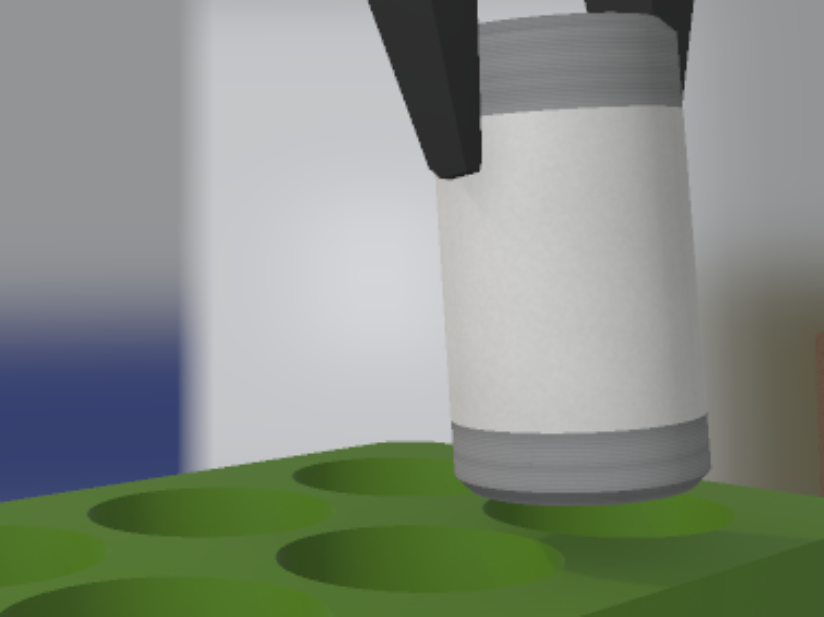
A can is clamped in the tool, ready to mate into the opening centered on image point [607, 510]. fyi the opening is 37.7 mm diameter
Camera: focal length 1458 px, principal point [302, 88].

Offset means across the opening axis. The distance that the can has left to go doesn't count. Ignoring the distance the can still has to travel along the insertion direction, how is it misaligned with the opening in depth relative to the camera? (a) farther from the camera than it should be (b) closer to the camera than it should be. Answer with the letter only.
b
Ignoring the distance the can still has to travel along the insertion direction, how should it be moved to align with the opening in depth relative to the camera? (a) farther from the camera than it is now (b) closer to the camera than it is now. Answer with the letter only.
a
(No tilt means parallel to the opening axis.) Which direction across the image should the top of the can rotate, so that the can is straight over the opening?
Right
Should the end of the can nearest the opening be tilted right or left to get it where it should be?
left
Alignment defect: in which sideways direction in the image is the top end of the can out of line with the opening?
Left
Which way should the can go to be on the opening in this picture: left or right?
right
